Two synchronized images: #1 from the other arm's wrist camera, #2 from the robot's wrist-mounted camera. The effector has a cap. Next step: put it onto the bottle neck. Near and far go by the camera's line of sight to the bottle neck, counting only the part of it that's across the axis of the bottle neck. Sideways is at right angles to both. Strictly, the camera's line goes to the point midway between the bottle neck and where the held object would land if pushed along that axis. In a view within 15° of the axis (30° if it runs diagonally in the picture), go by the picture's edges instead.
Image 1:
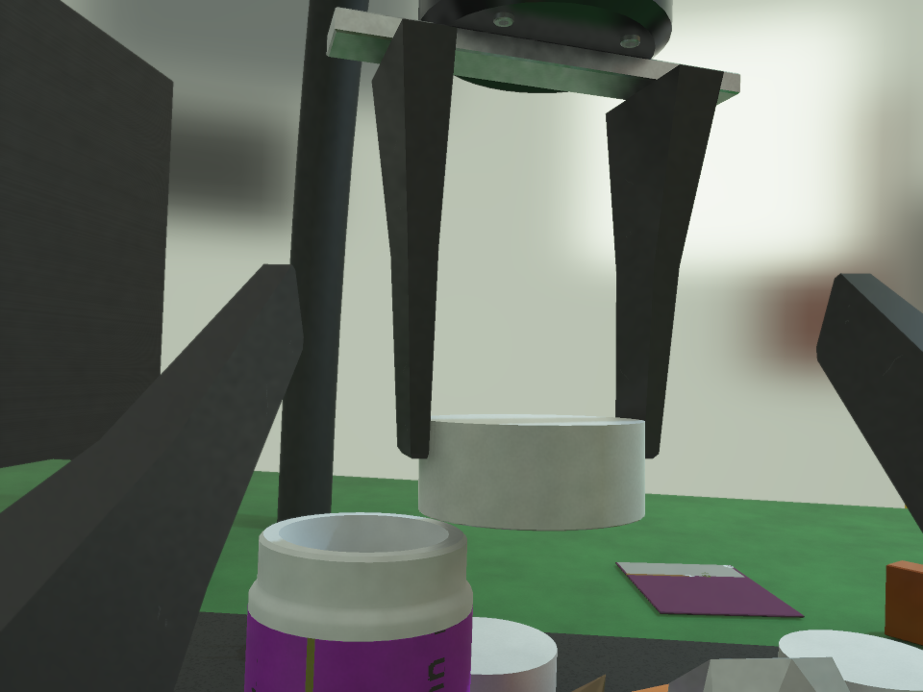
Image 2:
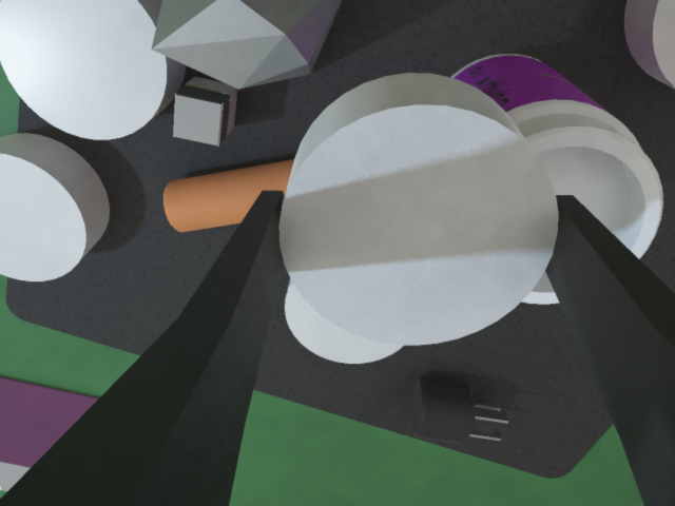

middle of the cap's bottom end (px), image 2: (408, 192)
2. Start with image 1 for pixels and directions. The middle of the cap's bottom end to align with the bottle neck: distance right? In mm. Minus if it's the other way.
-43.1
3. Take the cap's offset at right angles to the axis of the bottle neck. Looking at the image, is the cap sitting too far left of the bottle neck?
No
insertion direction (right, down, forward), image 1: [-0.04, 1.00, -0.02]
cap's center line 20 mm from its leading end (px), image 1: (530, 433)
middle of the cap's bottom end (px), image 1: (530, 509)
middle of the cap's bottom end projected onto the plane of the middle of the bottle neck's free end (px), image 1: (529, 537)
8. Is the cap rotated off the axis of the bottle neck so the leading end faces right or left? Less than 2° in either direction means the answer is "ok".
ok
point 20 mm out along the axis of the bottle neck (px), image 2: (583, 263)
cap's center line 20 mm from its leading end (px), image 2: (415, 232)
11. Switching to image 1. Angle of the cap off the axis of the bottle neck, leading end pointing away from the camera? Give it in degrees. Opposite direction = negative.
-1
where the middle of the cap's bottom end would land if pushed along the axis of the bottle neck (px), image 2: (407, 180)
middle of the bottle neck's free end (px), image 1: (364, 531)
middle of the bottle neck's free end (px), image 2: (558, 225)
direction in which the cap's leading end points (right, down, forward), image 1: [-0.01, 1.00, -0.05]
